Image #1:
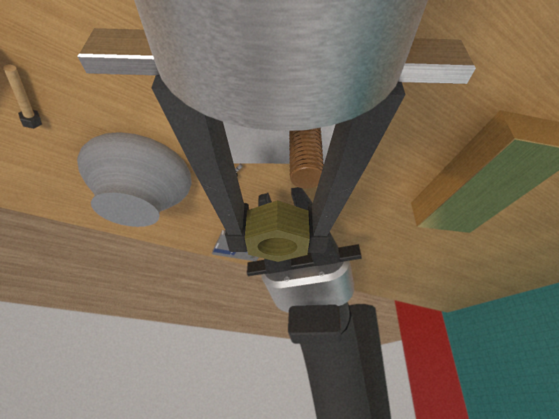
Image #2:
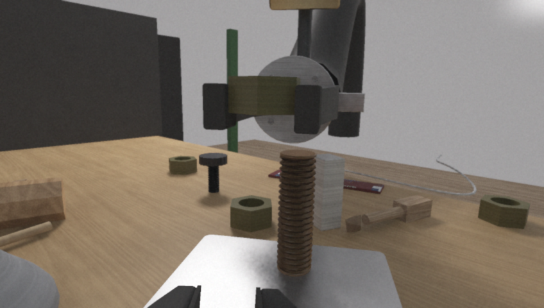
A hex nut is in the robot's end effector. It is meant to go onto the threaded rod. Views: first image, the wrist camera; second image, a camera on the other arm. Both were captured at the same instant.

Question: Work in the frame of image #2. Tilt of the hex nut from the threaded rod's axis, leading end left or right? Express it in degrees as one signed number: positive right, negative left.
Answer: 0
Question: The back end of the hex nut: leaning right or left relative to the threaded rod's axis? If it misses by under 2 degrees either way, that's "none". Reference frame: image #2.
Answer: none
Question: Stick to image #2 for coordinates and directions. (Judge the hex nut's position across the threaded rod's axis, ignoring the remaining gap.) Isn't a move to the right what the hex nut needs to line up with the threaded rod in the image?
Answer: Yes
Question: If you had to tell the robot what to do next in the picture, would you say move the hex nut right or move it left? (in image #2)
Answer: I'd say move it right.
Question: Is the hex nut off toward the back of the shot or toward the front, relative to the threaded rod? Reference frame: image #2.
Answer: Toward the front
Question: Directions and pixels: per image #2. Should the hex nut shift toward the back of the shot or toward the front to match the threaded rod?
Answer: Toward the back
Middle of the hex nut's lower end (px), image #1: (277, 219)
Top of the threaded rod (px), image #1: (307, 178)
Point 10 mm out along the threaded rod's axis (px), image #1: (307, 193)
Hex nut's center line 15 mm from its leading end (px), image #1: (277, 243)
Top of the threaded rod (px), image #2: (298, 152)
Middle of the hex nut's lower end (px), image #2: (265, 112)
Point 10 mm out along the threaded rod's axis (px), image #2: (298, 133)
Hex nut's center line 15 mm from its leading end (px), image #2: (265, 81)
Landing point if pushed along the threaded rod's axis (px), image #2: (264, 154)
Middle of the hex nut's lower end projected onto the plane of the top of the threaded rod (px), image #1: (278, 188)
